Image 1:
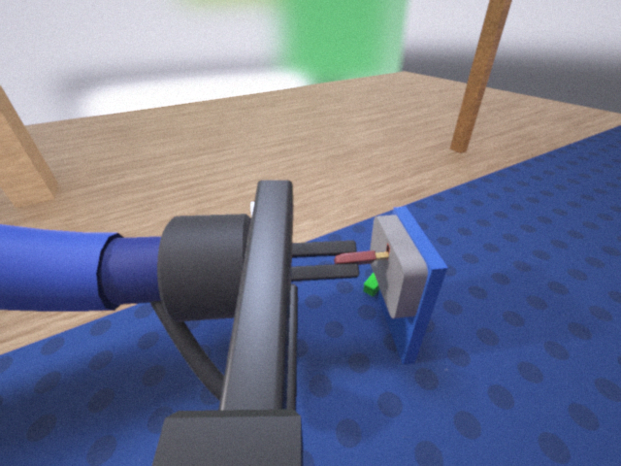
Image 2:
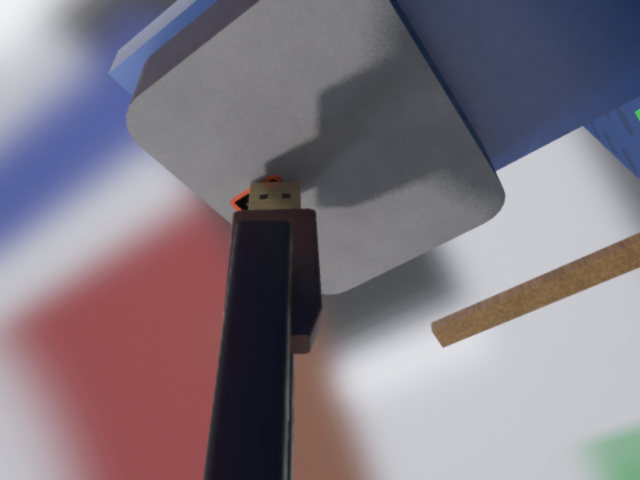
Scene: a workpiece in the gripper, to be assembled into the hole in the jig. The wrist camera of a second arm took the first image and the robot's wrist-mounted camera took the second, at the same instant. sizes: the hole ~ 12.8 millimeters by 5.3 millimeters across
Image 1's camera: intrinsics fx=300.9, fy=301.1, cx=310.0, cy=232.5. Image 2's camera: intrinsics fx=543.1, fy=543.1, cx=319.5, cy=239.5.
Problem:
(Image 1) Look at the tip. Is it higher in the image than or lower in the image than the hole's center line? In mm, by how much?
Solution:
lower, 3 mm
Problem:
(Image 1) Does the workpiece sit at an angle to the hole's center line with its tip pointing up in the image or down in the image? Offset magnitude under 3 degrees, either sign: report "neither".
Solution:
neither
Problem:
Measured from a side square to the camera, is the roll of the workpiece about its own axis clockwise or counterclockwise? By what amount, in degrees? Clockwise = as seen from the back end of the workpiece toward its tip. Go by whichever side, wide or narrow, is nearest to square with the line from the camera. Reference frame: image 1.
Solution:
Unclear from this view: probably between 9 degrees clockwise and 26 degrees counterclockwise. A closer look or another angle would help.
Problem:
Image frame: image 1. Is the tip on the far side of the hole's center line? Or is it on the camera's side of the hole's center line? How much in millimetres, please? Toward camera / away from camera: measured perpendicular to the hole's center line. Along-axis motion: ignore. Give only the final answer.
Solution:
far side, 3 mm
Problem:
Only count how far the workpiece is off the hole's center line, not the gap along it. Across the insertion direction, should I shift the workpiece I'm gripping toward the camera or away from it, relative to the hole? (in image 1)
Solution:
I should shift it toward the camera.
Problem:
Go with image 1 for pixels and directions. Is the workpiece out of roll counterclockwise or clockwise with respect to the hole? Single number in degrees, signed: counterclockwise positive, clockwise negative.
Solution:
-35
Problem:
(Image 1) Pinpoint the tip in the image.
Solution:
[386, 255]
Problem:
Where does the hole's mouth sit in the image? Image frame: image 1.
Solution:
[387, 251]
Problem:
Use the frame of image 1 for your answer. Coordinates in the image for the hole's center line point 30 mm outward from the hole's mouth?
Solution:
[353, 254]
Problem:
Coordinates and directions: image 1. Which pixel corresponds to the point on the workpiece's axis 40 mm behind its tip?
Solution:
[341, 260]
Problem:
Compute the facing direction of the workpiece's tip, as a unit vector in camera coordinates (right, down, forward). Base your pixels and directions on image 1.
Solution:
[0.99, -0.09, 0.09]
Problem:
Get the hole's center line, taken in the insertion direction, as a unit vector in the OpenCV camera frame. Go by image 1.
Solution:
[0.99, -0.08, 0.08]
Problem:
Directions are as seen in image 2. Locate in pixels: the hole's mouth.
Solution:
[260, 196]
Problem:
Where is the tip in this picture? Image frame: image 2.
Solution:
[275, 188]
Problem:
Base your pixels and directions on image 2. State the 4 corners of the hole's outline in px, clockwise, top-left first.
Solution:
[233, 202], [273, 177], [287, 190], [247, 214]
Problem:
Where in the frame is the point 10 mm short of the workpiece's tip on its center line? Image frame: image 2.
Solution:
[275, 215]
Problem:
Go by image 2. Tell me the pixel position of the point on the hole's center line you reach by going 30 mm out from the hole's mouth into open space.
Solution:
[257, 290]
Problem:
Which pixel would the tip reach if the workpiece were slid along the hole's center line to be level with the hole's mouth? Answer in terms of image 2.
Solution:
[275, 188]
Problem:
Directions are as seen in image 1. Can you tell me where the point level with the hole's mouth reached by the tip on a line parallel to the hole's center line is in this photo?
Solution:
[386, 255]
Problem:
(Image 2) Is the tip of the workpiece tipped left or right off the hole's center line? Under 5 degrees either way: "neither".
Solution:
neither
